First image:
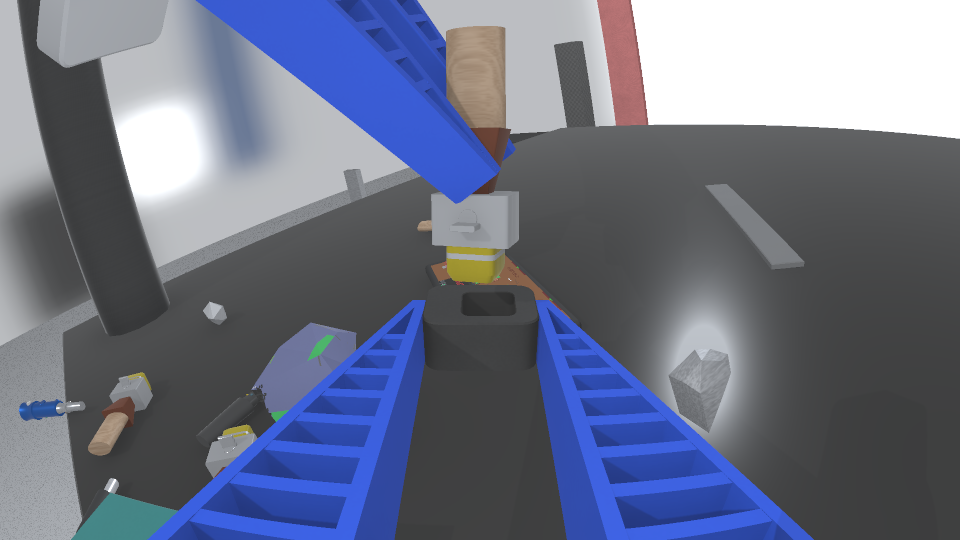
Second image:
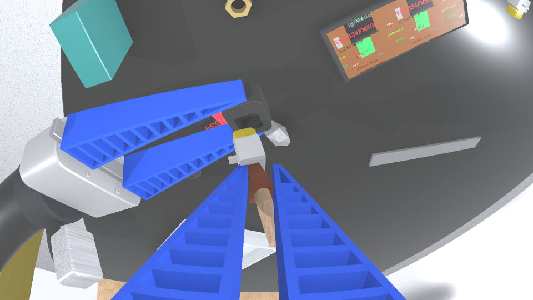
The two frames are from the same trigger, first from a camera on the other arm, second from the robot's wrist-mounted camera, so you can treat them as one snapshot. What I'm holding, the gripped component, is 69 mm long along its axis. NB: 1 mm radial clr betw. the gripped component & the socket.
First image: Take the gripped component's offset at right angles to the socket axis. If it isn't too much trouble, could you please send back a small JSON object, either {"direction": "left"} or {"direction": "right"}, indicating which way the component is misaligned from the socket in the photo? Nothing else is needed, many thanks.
{"direction": "left"}
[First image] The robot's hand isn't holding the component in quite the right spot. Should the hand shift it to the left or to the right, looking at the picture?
It should shift it to the right.
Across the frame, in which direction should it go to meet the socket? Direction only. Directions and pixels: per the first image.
right
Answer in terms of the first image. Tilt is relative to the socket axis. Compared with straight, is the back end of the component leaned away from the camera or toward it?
Away from the camera
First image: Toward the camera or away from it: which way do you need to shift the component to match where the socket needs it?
Away
